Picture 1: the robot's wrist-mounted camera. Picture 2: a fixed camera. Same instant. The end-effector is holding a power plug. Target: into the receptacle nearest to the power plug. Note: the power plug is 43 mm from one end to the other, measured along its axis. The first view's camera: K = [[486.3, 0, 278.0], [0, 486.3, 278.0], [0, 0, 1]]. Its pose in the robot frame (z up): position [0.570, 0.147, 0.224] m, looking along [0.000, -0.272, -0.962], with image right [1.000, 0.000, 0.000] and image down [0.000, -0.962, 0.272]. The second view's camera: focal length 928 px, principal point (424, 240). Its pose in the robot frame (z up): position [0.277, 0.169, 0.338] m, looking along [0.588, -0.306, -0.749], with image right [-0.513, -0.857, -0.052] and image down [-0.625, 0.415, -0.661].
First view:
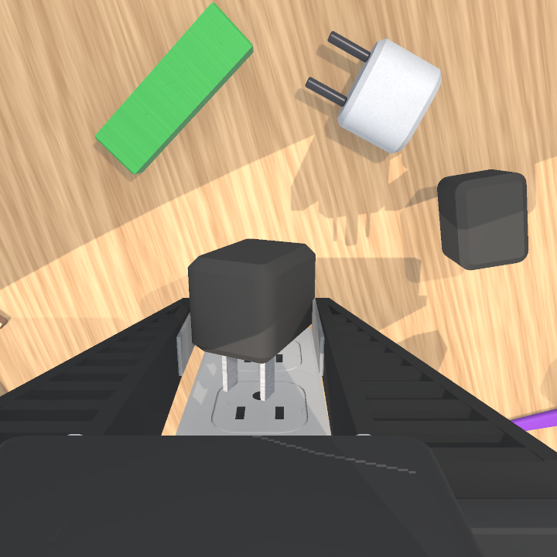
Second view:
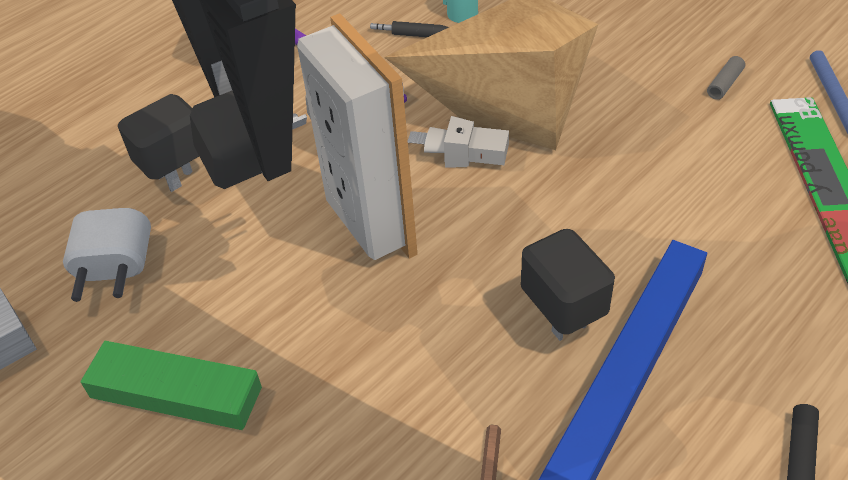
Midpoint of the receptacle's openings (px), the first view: (260, 404)
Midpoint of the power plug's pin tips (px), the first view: (256, 384)
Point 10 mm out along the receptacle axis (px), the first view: (260, 377)
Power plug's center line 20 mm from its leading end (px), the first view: (256, 324)
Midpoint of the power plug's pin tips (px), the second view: (298, 111)
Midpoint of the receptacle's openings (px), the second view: (326, 116)
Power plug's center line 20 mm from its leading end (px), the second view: (254, 129)
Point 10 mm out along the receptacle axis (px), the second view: (305, 125)
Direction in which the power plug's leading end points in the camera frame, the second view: [0.86, -0.42, 0.31]
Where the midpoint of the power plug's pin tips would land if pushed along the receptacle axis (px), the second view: (324, 101)
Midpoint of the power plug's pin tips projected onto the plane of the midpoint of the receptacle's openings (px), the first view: (257, 419)
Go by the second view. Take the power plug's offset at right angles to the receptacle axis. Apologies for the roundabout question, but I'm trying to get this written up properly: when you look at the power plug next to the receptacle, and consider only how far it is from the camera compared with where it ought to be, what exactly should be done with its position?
Move it farther from the camera
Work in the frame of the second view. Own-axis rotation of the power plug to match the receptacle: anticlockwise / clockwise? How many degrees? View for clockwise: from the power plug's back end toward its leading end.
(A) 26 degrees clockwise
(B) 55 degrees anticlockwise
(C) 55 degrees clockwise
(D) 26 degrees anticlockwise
D
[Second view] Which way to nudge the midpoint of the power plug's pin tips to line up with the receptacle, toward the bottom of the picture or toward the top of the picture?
Down
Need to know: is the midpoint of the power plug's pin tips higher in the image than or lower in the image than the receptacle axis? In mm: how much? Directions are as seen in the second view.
6.2 mm higher
